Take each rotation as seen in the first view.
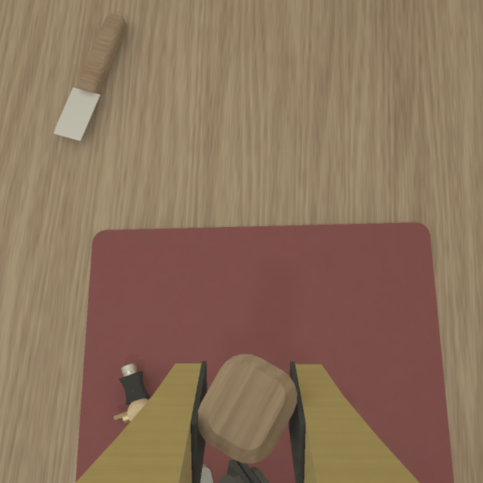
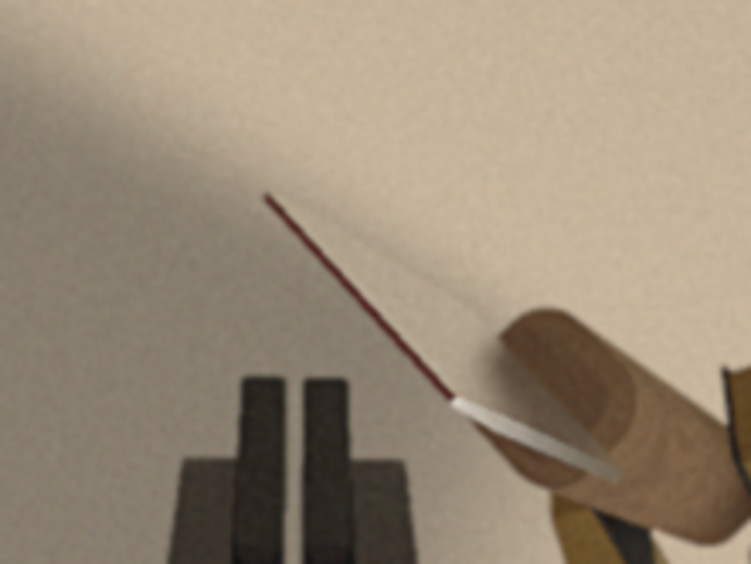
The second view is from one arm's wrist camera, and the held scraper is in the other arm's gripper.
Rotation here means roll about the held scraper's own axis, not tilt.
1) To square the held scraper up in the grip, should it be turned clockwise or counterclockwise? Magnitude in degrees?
29° counterclockwise

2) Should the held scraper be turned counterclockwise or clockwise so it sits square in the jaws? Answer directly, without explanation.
Counterclockwise
